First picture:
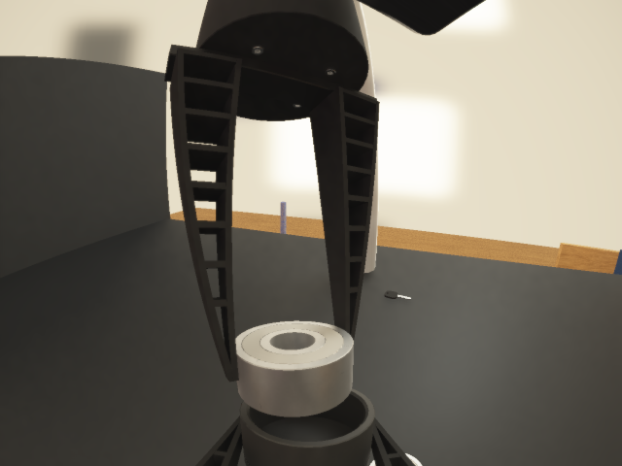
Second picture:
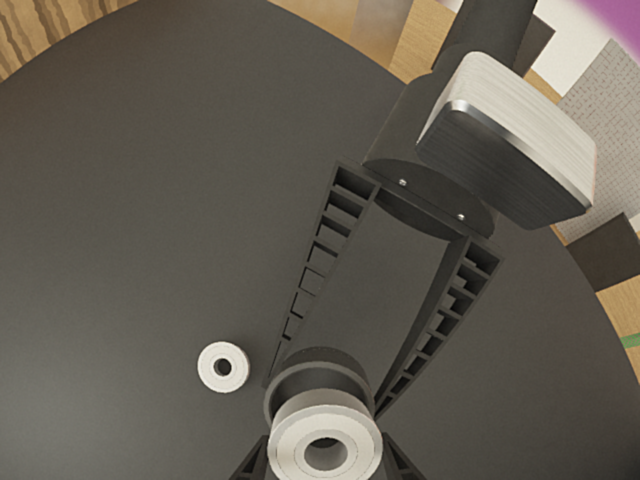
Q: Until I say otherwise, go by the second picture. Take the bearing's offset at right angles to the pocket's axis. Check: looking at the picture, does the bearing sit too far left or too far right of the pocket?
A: Too far right
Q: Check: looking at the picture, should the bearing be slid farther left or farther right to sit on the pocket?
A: Farther left
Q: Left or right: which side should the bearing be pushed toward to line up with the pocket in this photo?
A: left
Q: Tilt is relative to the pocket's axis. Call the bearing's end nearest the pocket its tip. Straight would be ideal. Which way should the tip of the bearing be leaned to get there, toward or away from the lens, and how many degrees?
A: Toward the lens, 5°
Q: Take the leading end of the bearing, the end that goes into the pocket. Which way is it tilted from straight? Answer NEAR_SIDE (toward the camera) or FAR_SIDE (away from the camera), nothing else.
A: FAR_SIDE
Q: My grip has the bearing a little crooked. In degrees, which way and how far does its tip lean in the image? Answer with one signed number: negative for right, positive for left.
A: 5°
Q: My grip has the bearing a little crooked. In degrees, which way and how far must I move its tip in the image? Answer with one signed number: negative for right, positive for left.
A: -5°
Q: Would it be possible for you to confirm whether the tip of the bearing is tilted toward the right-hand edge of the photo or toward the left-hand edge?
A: It is tilted toward the left-hand edge.
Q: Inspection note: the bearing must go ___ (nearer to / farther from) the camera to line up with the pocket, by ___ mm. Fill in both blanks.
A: Nearer to, 6 mm
